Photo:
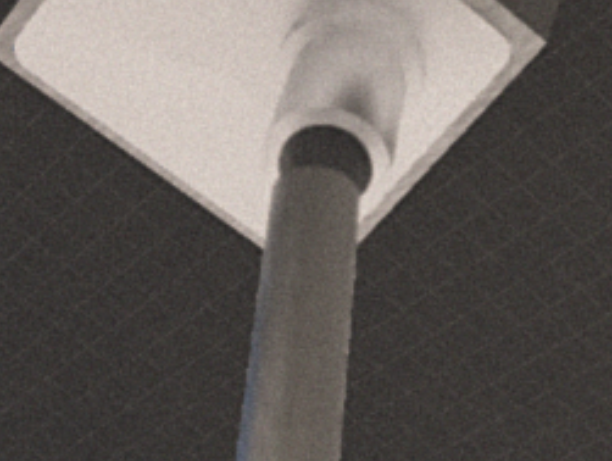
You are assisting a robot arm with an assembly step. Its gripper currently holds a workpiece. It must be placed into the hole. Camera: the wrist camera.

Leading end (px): [316, 196]
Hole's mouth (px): [325, 167]
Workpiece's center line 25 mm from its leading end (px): [295, 393]
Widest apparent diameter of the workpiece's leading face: 89 px
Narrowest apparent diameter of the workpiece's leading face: 59 px
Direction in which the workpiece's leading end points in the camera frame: [-0.01, -0.78, 0.63]
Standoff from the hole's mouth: 7.7 mm
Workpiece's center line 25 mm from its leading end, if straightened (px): [280, 323]
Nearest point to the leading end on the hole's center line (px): [316, 199]
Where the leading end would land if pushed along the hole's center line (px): [325, 164]

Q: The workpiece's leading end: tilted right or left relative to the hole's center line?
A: Left

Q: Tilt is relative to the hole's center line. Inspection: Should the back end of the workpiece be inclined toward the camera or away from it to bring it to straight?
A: The back end should be inclined 19.3° toward the camera.
